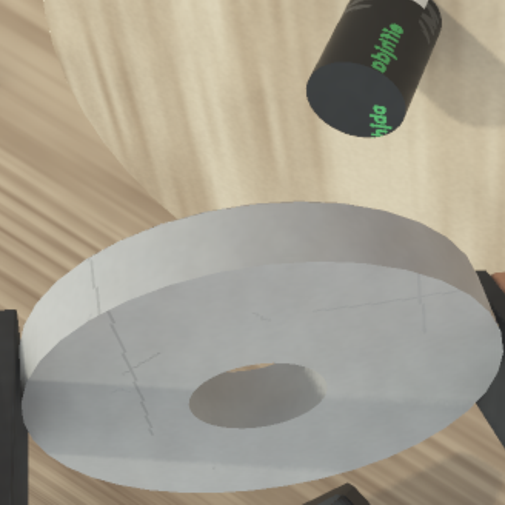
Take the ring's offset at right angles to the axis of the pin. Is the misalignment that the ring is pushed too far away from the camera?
No

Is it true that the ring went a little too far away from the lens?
No

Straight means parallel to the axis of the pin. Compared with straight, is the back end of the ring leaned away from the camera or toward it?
Toward the camera

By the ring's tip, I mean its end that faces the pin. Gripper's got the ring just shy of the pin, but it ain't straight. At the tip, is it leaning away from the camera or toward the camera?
Away

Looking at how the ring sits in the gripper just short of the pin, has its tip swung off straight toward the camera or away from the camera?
Its tip has swung 4.7° away from the camera.

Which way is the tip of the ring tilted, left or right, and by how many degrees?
Left, 31.6 degrees

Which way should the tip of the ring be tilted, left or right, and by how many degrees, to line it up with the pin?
Right, 31.6 degrees
